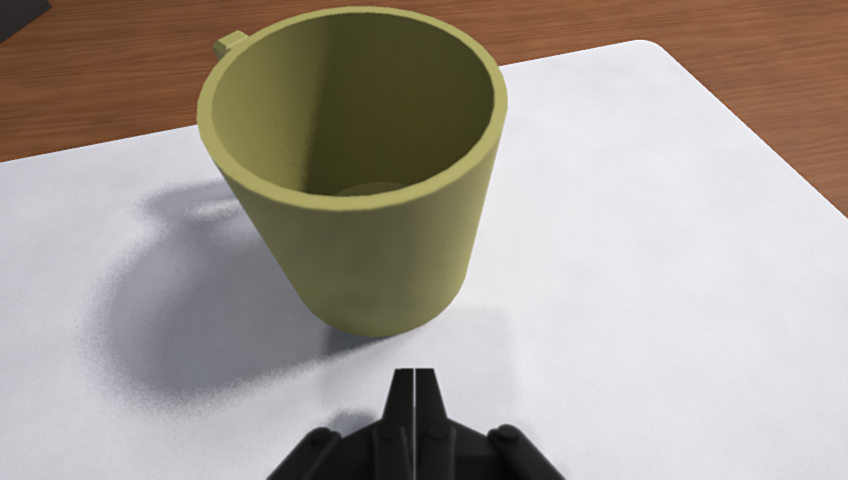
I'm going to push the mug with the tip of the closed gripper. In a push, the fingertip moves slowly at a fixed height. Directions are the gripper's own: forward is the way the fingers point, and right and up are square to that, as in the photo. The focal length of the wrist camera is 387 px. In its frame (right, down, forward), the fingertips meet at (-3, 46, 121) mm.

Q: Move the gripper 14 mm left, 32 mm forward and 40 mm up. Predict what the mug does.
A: It slides along with almost no turn.

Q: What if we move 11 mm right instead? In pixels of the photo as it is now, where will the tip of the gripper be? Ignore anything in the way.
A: (449, 386)

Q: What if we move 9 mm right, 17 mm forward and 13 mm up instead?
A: (439, 326)
